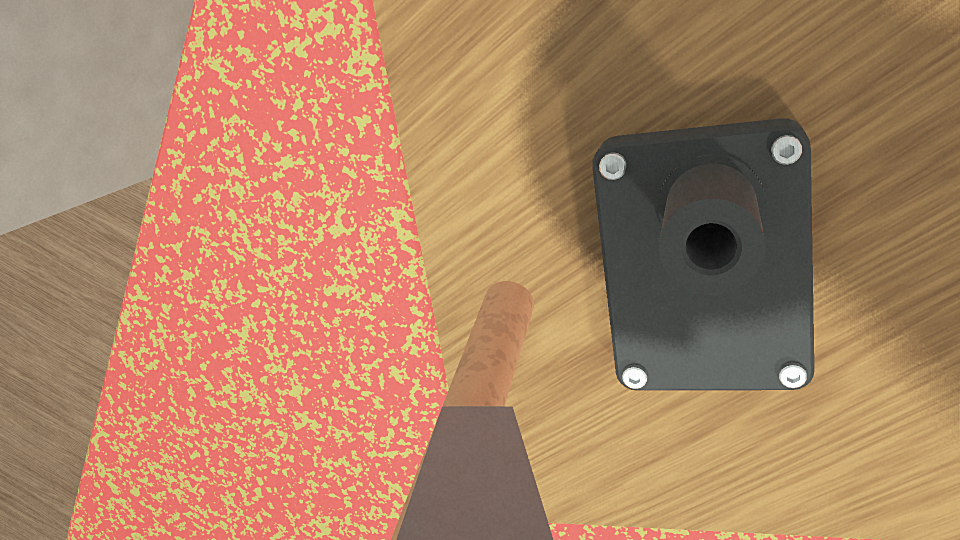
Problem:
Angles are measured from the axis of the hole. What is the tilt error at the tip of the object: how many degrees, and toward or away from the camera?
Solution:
12° toward the camera
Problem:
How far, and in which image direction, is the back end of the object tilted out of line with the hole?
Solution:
5° to the right
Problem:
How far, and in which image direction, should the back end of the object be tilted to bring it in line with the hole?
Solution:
5° to the left
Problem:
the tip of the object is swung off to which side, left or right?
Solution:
left
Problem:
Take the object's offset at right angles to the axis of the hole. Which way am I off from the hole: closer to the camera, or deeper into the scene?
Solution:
Deeper into the scene.
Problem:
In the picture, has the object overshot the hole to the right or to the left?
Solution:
It has overshot to the left.
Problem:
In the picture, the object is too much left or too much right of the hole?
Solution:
Too much left
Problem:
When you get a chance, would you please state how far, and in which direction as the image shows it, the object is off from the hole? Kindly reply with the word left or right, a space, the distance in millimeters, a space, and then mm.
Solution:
left 35.9 mm
